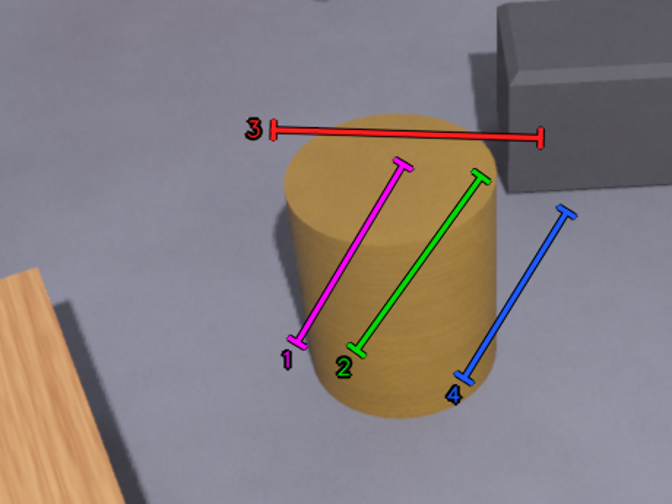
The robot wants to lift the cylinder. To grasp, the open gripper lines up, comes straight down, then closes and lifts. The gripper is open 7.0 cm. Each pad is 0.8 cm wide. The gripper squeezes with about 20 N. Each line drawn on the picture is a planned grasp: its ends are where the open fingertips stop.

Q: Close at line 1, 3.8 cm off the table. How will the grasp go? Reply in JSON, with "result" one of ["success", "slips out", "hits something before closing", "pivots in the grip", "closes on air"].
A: {"result": "success"}
